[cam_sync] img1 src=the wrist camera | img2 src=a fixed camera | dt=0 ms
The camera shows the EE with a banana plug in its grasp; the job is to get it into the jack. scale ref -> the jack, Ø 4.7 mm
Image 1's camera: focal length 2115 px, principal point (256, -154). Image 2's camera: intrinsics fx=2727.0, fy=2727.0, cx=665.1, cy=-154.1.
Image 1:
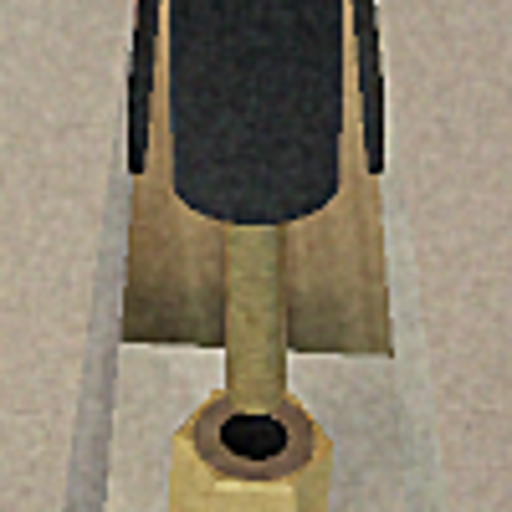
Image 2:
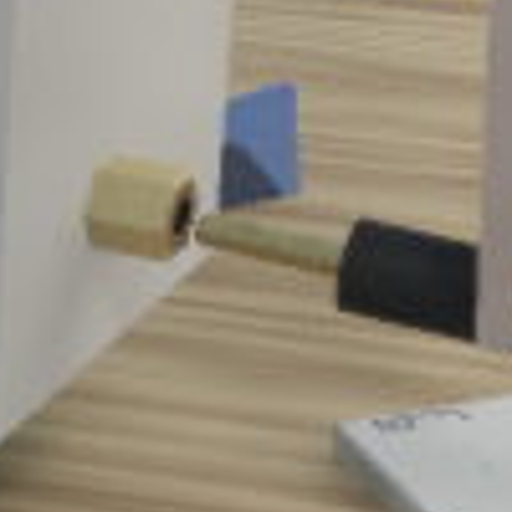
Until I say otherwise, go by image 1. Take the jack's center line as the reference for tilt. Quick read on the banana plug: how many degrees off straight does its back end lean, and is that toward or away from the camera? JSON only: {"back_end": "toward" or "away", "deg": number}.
{"back_end": "away", "deg": 4}
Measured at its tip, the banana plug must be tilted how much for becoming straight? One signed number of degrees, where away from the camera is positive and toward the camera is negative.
+4°
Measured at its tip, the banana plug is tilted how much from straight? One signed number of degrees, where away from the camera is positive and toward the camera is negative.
-4°
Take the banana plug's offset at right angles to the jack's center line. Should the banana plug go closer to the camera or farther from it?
Closer
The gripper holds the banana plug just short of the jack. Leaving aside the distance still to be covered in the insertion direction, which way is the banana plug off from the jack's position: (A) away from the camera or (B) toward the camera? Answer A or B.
A
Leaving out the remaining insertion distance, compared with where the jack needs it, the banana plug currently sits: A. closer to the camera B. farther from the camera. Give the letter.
B
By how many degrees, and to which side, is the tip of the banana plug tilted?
4° to the right
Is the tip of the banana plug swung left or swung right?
It's swung right.
